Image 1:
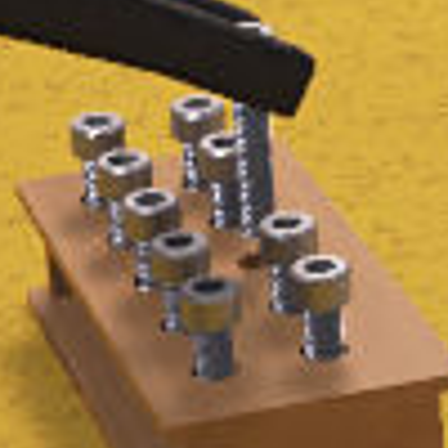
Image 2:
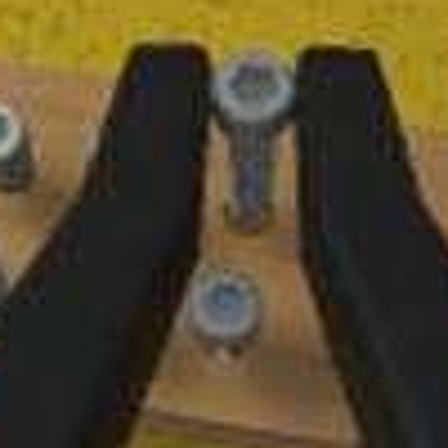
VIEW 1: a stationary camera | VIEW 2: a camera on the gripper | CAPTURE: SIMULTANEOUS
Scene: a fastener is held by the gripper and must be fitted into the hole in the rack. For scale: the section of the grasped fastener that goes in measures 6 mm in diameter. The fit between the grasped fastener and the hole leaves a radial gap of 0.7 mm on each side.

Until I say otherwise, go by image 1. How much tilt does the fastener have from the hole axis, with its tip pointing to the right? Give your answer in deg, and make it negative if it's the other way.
0

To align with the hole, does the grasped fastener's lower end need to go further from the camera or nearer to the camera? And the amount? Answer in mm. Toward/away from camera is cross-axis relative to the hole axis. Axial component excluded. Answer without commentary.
further, 0.1 mm

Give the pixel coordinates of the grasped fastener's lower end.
(258, 233)

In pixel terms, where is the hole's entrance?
(260, 261)

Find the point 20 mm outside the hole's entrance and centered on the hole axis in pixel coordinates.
(252, 146)

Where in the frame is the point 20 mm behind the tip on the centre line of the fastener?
(251, 117)

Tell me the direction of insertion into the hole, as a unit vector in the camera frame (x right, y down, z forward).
[0.06, 0.88, 0.46]

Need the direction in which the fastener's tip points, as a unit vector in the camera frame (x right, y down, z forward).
[0.06, 0.88, 0.47]

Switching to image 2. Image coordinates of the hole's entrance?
(249, 213)

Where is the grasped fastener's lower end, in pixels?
(250, 200)

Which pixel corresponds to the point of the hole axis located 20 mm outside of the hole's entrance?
(250, 156)

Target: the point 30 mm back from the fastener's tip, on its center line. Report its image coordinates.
(252, 102)

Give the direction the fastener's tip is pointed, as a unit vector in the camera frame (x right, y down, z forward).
[0.01, 0.45, 0.89]

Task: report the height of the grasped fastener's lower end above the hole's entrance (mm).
5.0 mm

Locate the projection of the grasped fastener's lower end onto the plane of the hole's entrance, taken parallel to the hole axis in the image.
(250, 213)

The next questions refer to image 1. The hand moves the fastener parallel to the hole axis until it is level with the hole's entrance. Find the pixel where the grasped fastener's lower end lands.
(260, 261)
